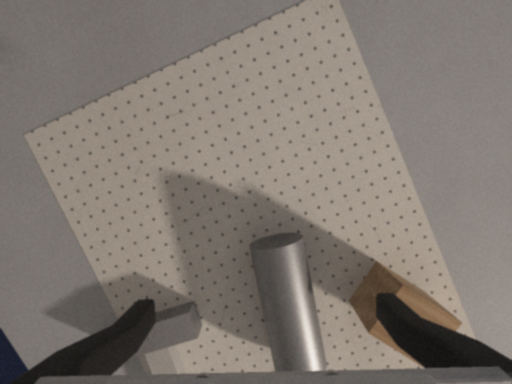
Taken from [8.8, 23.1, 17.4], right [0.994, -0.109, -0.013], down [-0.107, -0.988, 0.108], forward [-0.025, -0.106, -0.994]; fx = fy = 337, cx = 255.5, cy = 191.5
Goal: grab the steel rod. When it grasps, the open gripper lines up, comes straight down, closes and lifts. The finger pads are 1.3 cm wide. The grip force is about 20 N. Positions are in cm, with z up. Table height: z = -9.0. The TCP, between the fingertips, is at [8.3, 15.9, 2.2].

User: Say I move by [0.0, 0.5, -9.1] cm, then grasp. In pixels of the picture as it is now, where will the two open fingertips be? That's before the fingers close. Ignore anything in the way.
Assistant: [191, 249] and [333, 245]

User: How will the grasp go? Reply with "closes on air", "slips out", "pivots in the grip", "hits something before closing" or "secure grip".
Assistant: slips out

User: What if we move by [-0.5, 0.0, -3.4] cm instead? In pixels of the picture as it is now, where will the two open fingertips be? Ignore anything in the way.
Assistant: [164, 285] and [346, 280]

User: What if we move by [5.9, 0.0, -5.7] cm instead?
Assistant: [273, 261] and [438, 257]

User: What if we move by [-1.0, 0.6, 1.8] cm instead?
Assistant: [116, 321] and [366, 315]

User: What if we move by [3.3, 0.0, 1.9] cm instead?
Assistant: [220, 325] and [473, 318]
